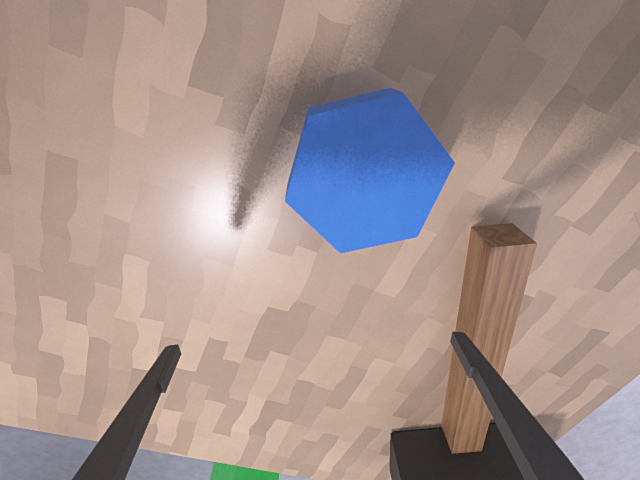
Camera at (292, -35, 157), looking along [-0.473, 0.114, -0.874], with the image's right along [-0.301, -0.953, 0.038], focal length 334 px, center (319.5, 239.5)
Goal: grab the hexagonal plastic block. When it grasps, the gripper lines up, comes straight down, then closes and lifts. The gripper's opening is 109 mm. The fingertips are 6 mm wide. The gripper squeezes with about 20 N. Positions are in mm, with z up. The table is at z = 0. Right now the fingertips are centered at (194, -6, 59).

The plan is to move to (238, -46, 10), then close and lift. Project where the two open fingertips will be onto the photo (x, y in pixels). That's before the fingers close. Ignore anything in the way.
(247, 178) and (487, 170)

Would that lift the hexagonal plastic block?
Yes.

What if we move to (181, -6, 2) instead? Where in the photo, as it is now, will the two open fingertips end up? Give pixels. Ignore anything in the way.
(225, 287) and (415, 279)

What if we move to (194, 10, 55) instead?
(147, 351) and (407, 339)
